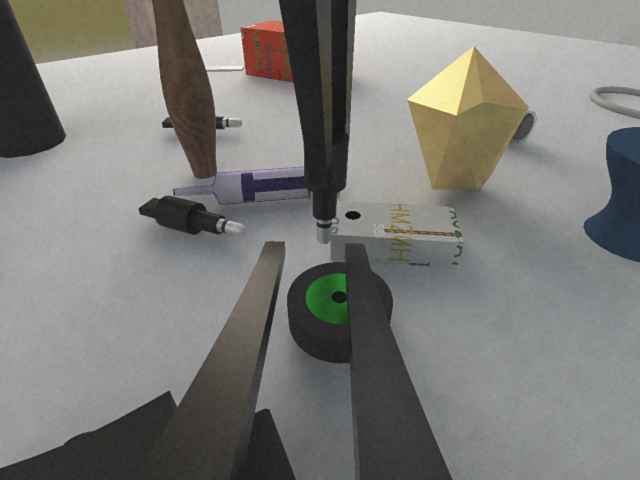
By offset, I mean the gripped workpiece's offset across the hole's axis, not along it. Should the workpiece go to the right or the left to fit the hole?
It should go to the right.
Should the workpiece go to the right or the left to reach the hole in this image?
The right
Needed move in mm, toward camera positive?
-21 mm
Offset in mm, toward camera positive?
21 mm
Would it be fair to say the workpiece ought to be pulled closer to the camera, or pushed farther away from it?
pushed
